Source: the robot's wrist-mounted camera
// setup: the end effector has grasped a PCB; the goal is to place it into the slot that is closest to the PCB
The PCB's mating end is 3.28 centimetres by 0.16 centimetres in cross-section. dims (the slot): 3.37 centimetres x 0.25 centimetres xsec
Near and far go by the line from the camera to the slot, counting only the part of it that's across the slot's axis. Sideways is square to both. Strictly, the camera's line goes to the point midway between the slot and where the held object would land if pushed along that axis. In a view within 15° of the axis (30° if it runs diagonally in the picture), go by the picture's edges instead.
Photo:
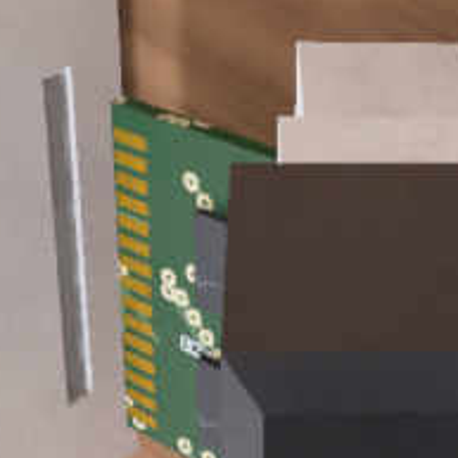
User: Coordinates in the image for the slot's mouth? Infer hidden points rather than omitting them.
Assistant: [69, 248]
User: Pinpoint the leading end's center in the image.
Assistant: [124, 269]
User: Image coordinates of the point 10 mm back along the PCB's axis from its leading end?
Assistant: [210, 308]
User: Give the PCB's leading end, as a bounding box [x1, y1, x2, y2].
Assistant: [108, 94, 137, 424]
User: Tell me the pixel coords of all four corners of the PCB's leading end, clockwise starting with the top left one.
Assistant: [108, 100], [123, 94], [137, 416], [125, 424]
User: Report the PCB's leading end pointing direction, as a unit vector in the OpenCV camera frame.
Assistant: [-0.82, -0.26, 0.50]
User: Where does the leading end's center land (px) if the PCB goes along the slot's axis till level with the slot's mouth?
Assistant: [70, 245]
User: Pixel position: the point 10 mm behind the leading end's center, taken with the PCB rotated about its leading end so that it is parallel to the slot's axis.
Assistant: [210, 308]
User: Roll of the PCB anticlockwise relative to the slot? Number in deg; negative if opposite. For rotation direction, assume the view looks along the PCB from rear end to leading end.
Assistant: 0
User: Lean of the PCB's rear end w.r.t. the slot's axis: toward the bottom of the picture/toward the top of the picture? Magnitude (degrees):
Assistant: 0°
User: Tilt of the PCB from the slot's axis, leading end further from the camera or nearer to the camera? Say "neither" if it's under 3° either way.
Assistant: neither
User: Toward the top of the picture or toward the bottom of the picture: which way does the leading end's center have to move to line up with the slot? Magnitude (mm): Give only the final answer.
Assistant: 0 mm
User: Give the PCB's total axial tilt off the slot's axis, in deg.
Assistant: 0
